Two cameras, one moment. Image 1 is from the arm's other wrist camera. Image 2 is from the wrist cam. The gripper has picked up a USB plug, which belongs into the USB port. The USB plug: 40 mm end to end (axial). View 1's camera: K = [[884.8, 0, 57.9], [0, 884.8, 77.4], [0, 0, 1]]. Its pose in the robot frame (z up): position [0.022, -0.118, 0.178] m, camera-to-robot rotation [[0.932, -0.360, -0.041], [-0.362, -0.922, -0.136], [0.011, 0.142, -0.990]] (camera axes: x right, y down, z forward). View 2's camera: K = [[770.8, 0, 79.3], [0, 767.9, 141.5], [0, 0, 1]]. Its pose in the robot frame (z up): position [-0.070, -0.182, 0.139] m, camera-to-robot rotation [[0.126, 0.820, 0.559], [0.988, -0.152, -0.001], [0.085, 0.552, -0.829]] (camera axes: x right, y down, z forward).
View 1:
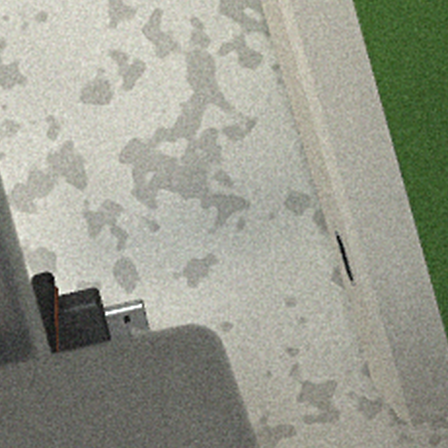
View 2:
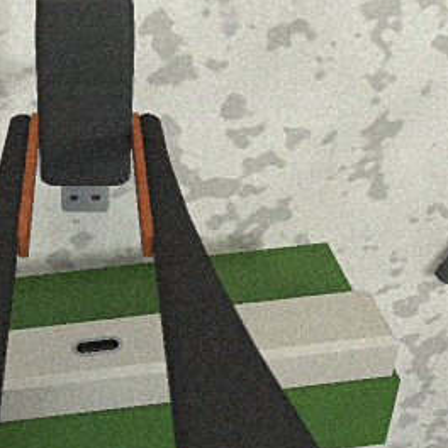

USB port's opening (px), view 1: (345, 258)
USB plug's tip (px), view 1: (147, 320)
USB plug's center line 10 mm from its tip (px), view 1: (91, 333)
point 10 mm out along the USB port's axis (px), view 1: (288, 276)
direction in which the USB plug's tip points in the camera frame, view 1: [0.97, -0.24, -0.06]
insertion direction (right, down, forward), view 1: [0.95, -0.31, -0.03]
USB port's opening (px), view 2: (97, 346)
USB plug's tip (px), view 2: (85, 208)
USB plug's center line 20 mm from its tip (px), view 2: (85, 109)
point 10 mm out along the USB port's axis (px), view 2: (94, 311)
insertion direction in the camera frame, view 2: [0.07, 0.83, 0.56]
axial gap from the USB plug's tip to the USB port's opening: 35 mm
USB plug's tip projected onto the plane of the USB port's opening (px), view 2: (97, 345)
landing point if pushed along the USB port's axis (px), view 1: (345, 258)
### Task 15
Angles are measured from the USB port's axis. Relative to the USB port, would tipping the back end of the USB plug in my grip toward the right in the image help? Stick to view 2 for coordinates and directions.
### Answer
No
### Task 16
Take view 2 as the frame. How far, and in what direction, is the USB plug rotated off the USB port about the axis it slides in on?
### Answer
5 degrees clockwise
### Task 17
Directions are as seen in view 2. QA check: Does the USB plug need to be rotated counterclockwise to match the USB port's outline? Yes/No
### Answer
Yes
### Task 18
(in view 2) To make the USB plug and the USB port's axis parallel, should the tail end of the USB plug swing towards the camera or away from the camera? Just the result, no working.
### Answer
towards
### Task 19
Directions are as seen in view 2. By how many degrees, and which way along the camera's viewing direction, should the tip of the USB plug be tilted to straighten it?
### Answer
2° away from the camera
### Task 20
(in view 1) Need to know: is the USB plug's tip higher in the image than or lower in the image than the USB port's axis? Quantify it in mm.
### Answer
0 mm
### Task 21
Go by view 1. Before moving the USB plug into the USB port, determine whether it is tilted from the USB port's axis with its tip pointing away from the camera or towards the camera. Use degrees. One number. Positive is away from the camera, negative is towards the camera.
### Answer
0
